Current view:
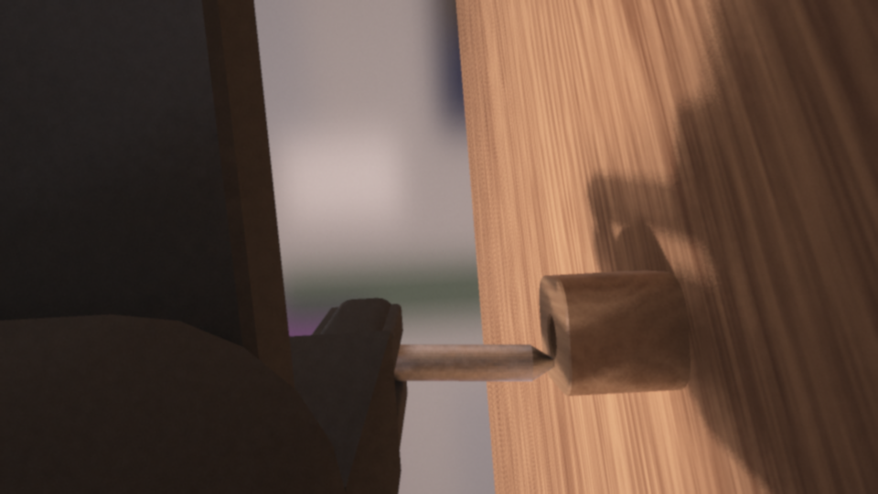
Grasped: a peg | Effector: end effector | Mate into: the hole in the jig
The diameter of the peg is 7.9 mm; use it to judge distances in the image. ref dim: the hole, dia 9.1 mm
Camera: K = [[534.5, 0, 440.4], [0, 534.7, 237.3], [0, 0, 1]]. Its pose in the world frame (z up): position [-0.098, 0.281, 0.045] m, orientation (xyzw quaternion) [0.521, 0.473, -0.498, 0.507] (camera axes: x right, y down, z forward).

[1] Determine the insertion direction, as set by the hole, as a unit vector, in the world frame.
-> [0.00, 0.00, -1.00]
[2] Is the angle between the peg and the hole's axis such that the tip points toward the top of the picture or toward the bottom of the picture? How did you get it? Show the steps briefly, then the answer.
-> Tip at (552, 362)
30 mm back along its center line: (416, 362)
If it were straight, that would be at (416, 370)
The difference has a component of 7.8 px toward the top of the picture
At about 4.66 px/mm, that's 7.8 / 4.66 = 1.7 mm
Its rear end leans asin(1.7 / 30) = 3° that way, so its tip points toward the bottom of the picture
So: Down
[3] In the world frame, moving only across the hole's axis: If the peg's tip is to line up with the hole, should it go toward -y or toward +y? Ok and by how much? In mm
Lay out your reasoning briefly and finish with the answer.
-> Move toward the bottom of the picture ≈ -5.7 mm, along [0.98, 0.18, 0.00]
Move away from the viewer ≈ -0.8 mm, along [0.18, -0.98, 0.00]
y: -5.7 × 0.18 + -0.8 × -0.98 = -0.2 mm
So: -y, 0.2 mm
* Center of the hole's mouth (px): (551, 336)
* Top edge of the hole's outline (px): (549, 315)
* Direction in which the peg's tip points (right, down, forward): [1.00, -0.01, -0.05]
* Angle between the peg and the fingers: 93 degrees
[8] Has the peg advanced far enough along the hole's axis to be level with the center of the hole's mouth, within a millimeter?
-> Yes
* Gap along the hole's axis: 0.2 mm
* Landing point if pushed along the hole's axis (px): (553, 362)
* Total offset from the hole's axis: 5.7 mm
